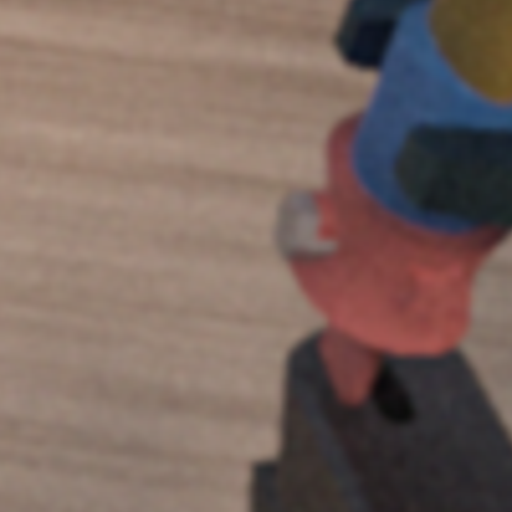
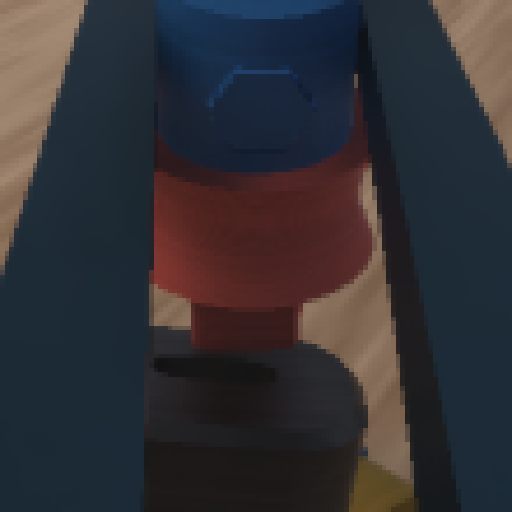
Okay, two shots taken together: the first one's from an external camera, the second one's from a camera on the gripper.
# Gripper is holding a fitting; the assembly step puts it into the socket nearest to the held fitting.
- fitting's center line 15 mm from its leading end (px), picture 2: [252, 175]
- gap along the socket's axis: 0.7 mm
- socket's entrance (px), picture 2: [214, 369]
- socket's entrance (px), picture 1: [387, 391]
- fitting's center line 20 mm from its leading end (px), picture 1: [425, 171]
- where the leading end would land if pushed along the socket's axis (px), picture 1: [339, 380]
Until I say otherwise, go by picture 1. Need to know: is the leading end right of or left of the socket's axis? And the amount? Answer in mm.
3.8 mm left
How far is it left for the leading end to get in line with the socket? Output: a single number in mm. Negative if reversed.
-3.8
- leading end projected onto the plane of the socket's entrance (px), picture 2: [243, 349]
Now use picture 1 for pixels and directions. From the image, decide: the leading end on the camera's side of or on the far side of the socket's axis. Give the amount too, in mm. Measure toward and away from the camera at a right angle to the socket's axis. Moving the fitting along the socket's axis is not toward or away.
0.9 mm to the far side
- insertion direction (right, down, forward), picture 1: [-0.06, 0.75, 0.66]
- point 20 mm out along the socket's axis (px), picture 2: [253, 108]
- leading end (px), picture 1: [340, 373]
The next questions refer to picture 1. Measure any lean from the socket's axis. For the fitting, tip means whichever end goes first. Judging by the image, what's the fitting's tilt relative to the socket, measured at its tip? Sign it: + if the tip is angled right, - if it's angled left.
-14.4°
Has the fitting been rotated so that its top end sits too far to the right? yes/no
yes
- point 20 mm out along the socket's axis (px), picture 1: [409, 173]
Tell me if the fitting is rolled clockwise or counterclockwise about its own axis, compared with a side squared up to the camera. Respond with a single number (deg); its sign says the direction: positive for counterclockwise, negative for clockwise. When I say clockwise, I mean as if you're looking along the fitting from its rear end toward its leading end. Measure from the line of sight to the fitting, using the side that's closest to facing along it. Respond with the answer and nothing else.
30.5
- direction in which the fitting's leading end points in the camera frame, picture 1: [-0.31, 0.69, 0.66]
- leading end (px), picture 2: [244, 341]
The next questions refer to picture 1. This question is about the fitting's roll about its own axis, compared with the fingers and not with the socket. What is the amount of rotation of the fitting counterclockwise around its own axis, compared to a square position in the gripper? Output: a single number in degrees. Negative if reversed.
0.0
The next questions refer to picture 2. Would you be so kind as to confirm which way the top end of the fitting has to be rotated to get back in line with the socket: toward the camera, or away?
Away
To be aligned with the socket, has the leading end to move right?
no
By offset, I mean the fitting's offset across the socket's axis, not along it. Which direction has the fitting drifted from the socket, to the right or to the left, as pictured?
It has drifted to the right.
